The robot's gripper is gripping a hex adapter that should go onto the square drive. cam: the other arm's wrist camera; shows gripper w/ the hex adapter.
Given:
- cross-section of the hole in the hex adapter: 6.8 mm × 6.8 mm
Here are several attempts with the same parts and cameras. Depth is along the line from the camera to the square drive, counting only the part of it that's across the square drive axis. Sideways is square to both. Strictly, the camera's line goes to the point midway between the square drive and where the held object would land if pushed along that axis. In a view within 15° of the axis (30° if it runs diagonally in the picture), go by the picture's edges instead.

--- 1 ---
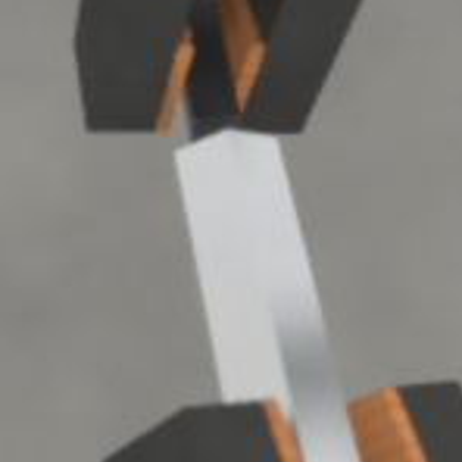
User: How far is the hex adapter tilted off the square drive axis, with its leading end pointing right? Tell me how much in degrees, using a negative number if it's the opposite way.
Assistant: -1

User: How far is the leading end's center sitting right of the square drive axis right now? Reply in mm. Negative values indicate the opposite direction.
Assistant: 0.1

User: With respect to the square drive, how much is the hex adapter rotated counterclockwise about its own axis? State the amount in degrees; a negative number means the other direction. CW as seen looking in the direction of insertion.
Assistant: 0

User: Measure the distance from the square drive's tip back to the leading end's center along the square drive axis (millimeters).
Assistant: 3.5 mm

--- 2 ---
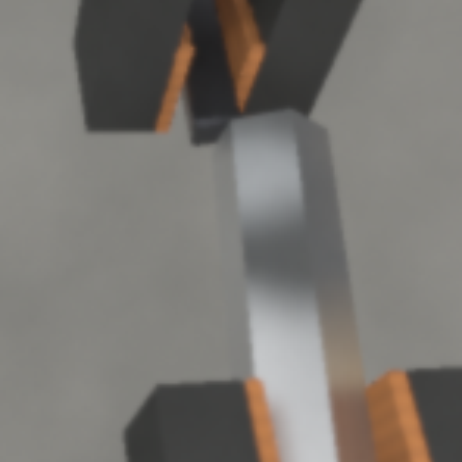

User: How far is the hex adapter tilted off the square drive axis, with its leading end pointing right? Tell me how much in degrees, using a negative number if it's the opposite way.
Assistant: 6

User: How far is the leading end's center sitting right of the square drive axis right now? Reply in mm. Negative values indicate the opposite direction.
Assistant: 6.3

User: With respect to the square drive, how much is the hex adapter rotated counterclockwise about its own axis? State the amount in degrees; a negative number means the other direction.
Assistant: -14

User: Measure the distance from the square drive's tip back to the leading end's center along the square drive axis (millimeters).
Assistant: 1.4 mm

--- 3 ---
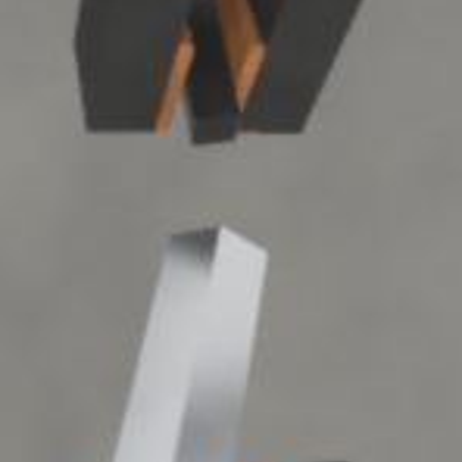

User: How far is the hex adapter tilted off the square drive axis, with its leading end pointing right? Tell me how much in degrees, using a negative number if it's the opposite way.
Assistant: 17

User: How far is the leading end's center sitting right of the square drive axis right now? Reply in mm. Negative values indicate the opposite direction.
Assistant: -3.4

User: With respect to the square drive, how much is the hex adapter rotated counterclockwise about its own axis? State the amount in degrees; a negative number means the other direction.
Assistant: -2

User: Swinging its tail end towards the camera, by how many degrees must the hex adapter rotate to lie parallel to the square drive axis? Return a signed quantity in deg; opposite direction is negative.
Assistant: -19

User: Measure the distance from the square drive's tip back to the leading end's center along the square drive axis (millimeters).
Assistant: 13.3 mm

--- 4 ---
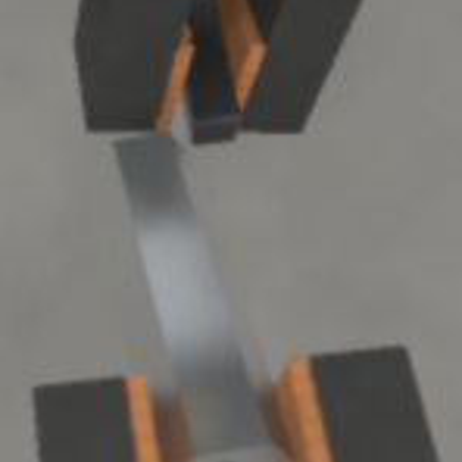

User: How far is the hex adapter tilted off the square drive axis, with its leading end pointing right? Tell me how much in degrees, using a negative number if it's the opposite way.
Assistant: -6

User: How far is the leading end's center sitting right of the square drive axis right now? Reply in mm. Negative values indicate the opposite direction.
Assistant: -10.6

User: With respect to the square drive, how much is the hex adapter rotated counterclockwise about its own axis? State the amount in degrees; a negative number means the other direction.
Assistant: -30

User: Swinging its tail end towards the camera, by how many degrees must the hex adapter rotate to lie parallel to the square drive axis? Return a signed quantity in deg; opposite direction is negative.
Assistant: -14

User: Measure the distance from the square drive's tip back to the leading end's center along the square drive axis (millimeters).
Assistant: 1.9 mm

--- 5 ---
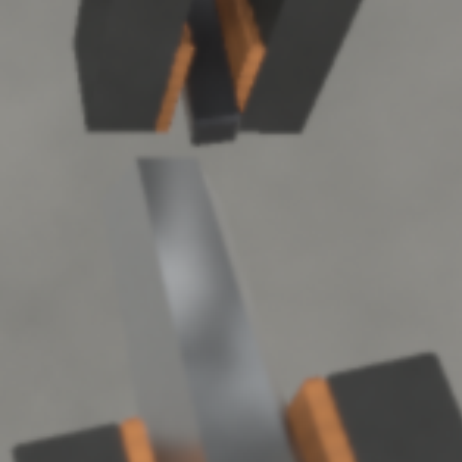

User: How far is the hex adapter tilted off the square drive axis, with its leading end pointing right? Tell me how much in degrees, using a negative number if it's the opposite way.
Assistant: -4

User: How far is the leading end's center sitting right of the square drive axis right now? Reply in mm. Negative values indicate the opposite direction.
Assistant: -8.5

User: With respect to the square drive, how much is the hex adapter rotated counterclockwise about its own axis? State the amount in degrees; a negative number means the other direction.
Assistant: 21

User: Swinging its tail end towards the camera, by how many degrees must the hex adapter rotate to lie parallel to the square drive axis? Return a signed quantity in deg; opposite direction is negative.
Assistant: -24

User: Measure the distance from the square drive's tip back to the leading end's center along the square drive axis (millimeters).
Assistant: 10.2 mm

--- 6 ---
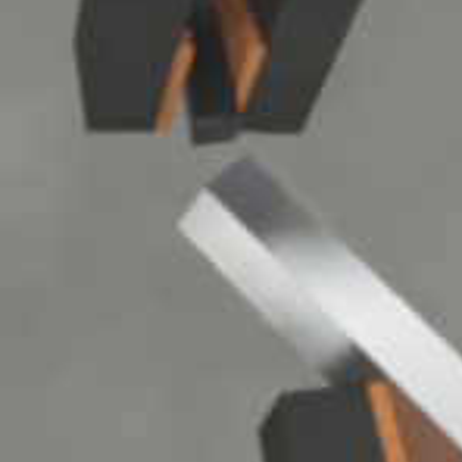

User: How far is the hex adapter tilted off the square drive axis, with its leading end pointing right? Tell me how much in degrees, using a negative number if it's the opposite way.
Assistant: -32

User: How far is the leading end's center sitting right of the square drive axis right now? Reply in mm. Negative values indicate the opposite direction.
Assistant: -1.3

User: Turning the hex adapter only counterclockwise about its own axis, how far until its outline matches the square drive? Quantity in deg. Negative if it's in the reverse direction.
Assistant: 31

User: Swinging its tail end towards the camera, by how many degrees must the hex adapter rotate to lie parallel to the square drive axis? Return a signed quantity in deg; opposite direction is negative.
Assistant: 12

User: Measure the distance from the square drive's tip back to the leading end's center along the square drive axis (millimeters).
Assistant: 6.8 mm

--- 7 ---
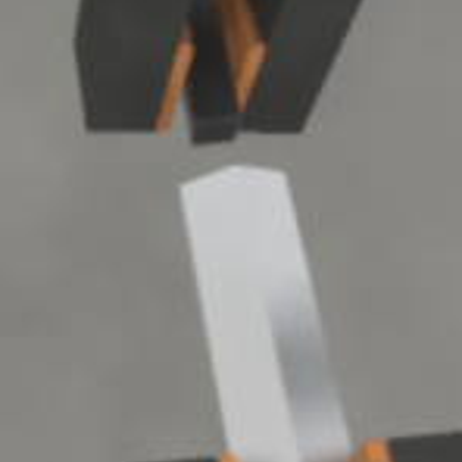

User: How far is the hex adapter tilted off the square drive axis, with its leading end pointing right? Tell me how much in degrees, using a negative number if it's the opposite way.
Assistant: 0

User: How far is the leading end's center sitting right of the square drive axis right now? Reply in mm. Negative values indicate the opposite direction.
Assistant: 0.0

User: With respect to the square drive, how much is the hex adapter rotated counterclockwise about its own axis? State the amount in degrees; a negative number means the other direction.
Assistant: 0

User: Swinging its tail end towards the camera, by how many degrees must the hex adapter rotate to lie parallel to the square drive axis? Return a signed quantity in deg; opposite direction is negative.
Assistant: 0

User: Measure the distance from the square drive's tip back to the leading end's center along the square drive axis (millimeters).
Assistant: 8.6 mm

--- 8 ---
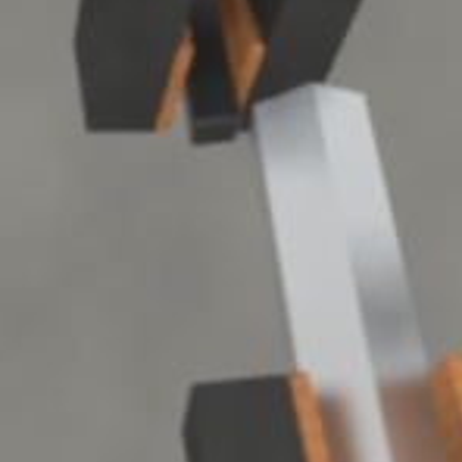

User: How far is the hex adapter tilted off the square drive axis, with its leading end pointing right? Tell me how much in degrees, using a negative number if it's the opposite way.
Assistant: 3

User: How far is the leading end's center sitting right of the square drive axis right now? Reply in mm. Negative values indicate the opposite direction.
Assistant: 11.0

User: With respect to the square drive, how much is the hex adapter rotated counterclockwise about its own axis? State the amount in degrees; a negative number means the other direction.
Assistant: 2

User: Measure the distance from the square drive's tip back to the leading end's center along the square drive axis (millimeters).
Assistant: 2.5 mm
